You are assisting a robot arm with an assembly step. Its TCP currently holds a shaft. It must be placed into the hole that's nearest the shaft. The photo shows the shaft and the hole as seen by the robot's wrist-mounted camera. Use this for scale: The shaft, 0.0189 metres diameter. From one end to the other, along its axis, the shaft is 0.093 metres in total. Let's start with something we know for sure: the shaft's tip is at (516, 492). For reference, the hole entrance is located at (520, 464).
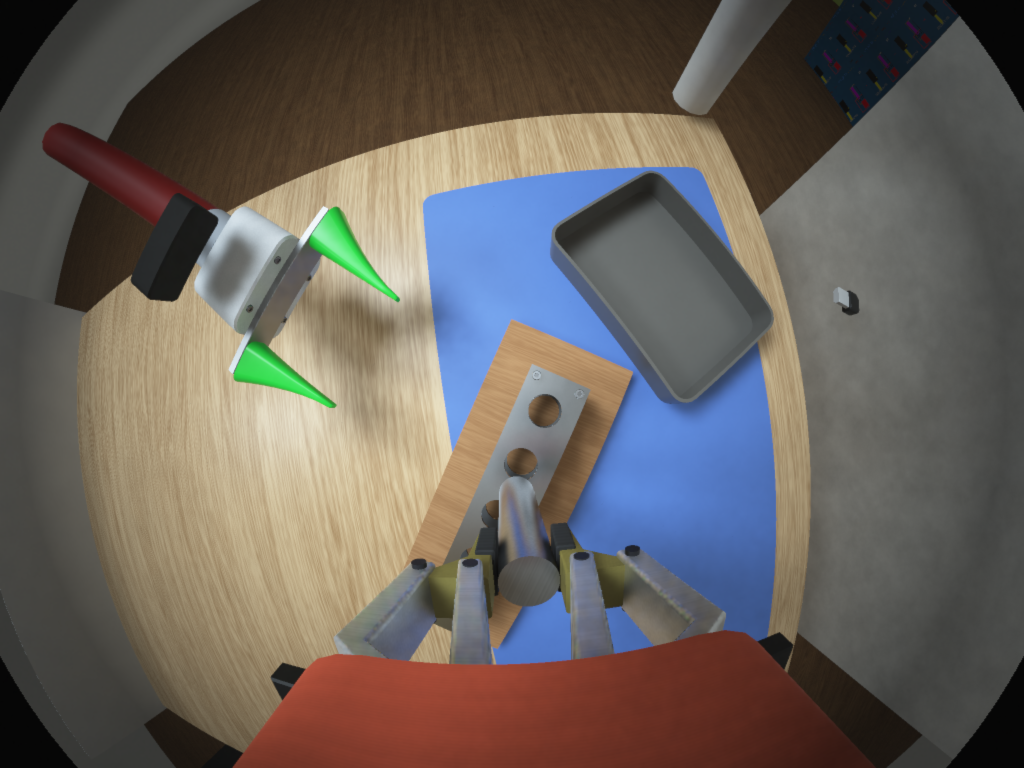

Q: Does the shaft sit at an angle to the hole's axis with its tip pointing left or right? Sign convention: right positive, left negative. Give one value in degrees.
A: -5
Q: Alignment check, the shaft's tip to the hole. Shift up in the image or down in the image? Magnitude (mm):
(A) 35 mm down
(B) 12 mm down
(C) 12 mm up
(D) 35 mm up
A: C
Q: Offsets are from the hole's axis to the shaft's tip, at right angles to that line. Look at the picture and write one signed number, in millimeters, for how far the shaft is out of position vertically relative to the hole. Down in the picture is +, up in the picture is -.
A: +12 mm
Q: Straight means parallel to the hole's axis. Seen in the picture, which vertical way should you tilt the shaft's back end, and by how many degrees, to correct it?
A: Up, 5°
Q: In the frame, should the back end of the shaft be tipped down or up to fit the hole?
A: up
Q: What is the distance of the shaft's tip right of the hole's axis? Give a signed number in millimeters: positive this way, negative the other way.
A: -1
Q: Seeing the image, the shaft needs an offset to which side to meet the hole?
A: The right
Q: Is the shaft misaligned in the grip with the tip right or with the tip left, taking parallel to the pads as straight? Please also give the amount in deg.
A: Left, 2 degrees
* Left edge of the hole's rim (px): (504, 464)
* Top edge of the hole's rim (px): (520, 447)
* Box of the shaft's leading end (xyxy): [499, 476, 533, 508]
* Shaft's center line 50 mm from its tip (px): (521, 528)
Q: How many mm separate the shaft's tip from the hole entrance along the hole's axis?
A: Hard to tell when looking along the axis: about 10 to 33 mm. A side view would help.
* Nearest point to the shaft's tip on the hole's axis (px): (519, 472)
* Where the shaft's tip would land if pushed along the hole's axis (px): (518, 482)
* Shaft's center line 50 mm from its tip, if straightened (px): (510, 519)
